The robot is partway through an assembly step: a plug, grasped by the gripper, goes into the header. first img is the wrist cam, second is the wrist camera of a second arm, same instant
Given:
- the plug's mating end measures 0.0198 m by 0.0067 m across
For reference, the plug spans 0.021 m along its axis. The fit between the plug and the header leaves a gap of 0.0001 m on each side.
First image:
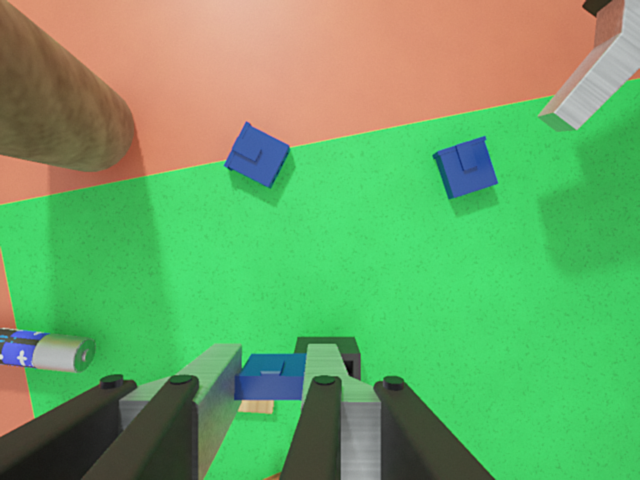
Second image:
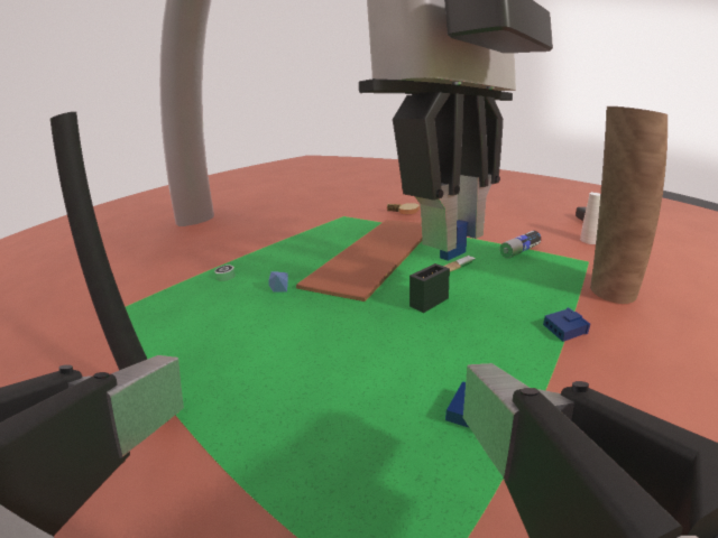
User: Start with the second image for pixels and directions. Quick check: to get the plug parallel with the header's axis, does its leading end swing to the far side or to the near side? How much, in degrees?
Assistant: 0 deg
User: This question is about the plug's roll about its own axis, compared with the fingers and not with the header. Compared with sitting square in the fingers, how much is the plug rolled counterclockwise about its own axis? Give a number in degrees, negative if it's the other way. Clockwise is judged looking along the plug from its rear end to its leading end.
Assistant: 0
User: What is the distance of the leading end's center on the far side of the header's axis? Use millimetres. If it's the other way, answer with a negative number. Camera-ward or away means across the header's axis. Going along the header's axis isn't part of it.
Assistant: 10
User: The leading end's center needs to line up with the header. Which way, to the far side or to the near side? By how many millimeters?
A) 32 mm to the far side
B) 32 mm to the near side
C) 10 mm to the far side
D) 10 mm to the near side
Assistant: D
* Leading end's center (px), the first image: (279, 362)
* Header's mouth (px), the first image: (327, 369)
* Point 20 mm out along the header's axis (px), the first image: (328, 393)
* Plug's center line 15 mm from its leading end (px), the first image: (273, 379)
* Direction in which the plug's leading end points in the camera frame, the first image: [0.00, 0.00, 1.00]
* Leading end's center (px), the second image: (453, 255)
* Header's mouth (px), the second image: (430, 271)
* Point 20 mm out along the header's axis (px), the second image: (430, 242)
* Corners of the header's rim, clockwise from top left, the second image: (415, 275), (435, 265), (444, 268), (423, 278)
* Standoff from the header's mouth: 7 mm
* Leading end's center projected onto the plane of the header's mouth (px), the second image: (452, 265)
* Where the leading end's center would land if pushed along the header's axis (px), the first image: (281, 355)
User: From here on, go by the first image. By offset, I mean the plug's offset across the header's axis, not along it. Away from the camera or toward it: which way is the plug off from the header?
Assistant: toward
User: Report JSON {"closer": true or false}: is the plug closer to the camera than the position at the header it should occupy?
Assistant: {"closer": true}
